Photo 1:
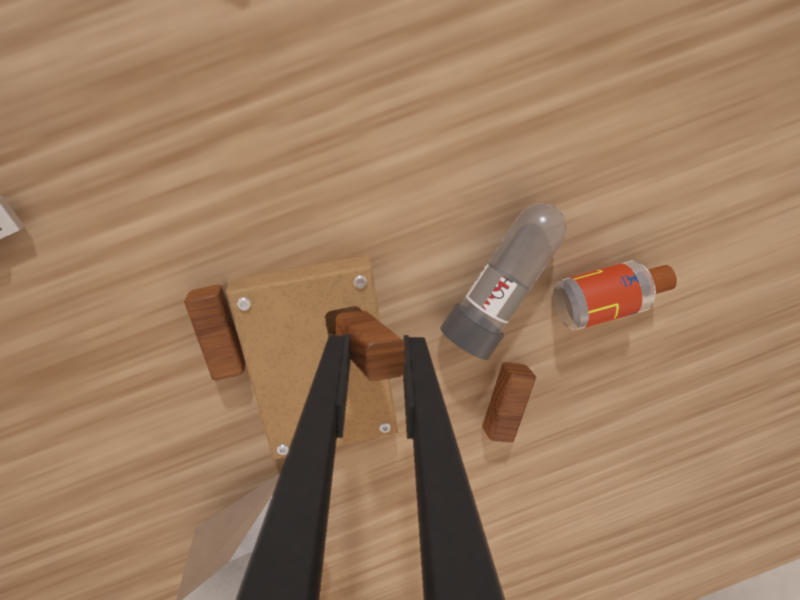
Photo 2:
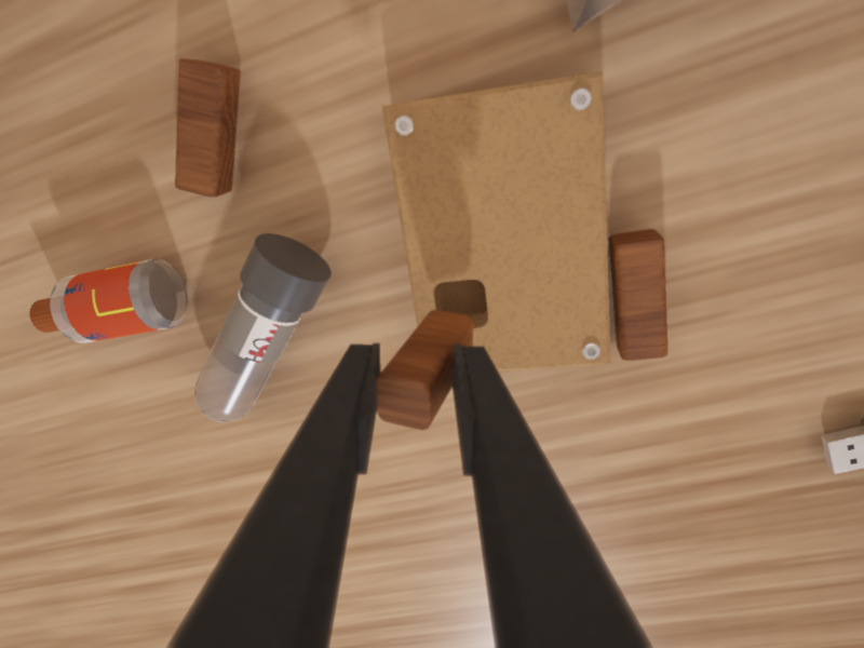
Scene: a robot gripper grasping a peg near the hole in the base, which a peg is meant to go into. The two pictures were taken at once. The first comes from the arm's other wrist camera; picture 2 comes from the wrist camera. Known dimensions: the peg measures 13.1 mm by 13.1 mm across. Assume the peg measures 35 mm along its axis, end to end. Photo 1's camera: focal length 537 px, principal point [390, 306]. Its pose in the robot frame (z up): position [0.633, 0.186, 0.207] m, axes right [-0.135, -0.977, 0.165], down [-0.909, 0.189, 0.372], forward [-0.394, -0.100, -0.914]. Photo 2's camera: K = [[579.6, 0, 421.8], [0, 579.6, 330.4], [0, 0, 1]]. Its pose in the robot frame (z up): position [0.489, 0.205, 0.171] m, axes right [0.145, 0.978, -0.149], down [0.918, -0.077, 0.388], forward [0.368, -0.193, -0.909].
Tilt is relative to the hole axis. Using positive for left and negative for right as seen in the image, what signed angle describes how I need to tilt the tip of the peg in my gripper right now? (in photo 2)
10.7°
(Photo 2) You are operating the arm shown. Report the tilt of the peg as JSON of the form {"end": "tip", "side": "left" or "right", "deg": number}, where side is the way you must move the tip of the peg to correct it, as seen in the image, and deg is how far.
{"end": "tip", "side": "left", "deg": 10.7}
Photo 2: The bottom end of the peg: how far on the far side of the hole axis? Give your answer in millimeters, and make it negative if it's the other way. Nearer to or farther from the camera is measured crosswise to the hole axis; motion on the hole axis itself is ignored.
4.1
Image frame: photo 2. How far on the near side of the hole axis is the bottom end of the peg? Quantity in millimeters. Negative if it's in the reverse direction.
-4.1
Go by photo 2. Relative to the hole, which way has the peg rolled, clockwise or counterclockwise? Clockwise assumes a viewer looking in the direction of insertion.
clockwise
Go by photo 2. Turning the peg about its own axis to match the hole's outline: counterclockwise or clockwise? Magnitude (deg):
counterclockwise, 9.2 degrees
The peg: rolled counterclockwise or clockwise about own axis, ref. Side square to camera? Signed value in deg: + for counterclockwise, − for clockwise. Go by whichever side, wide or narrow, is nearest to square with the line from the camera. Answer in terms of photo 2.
28.8
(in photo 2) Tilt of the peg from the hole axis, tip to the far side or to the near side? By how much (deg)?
near side, 8.5 degrees
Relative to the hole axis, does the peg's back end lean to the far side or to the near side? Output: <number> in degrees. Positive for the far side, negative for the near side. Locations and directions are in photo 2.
8.5
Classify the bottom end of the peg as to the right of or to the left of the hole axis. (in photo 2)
left
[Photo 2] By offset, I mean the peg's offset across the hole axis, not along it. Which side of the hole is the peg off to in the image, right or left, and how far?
Left, 0.9 mm
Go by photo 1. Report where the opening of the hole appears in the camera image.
[345, 325]
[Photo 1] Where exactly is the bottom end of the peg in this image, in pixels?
[352, 328]
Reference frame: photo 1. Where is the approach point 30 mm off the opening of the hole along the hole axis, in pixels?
[353, 360]
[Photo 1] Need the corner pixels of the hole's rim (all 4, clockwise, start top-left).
[323, 311], [361, 304], [367, 338], [330, 345]
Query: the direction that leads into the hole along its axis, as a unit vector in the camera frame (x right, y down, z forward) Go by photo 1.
[-0.17, -0.37, 0.91]
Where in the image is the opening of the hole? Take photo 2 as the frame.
[461, 305]
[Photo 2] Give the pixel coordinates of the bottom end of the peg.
[450, 332]
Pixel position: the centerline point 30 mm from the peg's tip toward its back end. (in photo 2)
[409, 392]
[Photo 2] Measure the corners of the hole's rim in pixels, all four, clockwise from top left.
[432, 283], [484, 278], [489, 327], [439, 331]
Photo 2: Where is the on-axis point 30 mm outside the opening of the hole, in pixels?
[450, 348]
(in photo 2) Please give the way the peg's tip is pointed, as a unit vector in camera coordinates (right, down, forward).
[0.35, -0.46, 0.81]
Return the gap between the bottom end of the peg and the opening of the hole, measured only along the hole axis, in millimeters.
11.5 mm
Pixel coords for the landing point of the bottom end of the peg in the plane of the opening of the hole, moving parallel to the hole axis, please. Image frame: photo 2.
[454, 317]
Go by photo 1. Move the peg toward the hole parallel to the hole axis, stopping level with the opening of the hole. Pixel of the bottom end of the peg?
[349, 316]
